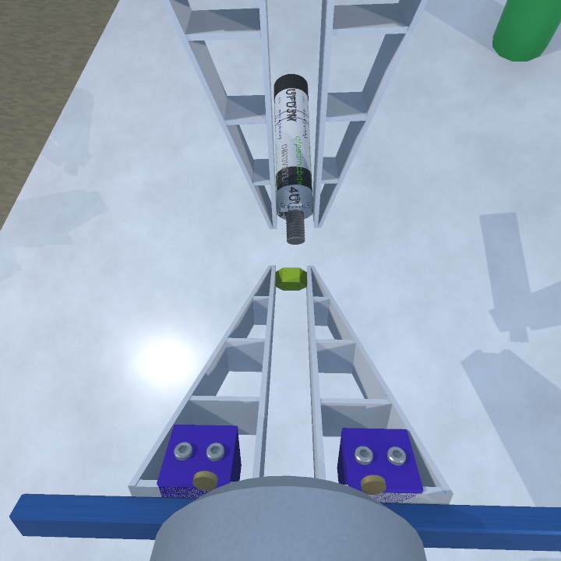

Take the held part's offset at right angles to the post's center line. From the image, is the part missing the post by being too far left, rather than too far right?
Yes

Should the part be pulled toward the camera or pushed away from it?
pulled

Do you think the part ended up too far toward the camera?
No

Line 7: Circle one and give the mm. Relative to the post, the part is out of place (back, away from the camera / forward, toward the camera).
Back, away from the camera, 15.2 mm
